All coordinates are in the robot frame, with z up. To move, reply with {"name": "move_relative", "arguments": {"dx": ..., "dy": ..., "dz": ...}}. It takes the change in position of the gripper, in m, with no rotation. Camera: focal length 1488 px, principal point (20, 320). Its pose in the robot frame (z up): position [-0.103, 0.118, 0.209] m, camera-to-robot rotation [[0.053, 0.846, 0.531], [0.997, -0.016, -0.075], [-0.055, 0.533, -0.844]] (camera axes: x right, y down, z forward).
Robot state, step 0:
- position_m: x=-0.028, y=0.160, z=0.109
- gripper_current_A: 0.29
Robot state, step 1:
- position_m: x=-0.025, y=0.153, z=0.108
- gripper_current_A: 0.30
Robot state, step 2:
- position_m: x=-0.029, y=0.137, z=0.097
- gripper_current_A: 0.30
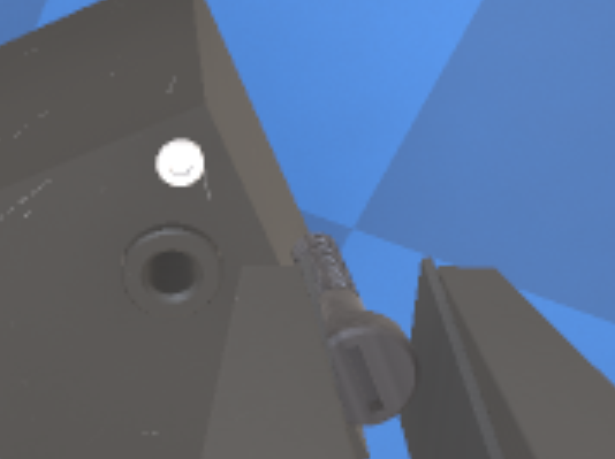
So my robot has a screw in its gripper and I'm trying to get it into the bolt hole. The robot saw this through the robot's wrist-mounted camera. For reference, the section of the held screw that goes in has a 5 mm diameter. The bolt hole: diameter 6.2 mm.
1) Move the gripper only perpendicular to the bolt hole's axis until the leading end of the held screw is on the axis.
{"name": "move_relative", "arguments": {"dx": 0.013, "dy": -0.015, "dz": 0.000}}
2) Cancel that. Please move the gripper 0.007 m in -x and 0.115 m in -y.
{"name": "move_relative", "arguments": {"dx": -0.007, "dy": -0.115, "dz": 0.000}}
